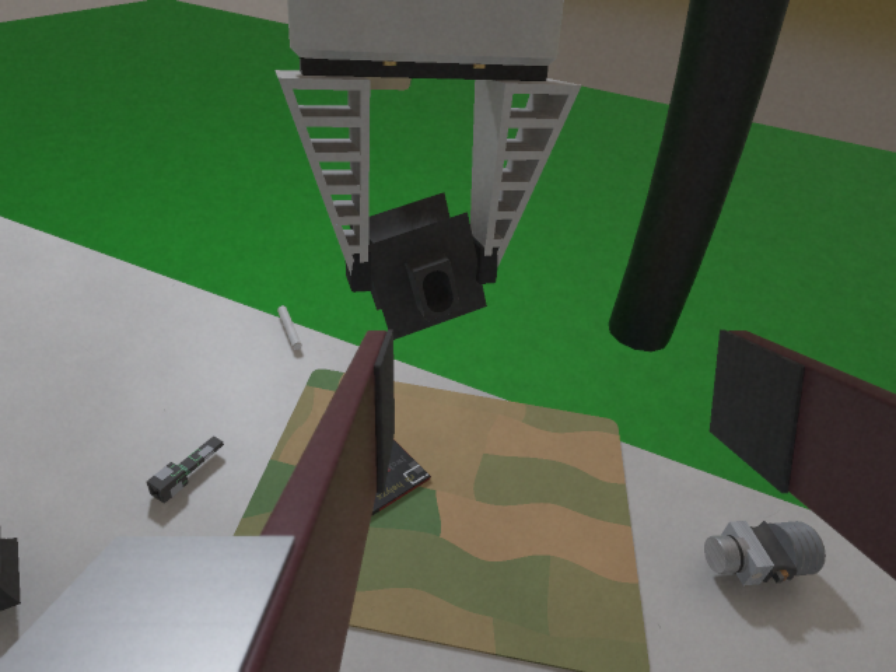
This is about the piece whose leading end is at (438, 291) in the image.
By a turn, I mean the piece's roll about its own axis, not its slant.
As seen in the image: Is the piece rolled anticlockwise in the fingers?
Yes

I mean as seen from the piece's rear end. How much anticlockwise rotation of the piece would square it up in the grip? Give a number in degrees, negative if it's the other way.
16

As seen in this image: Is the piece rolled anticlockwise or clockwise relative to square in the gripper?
Anticlockwise
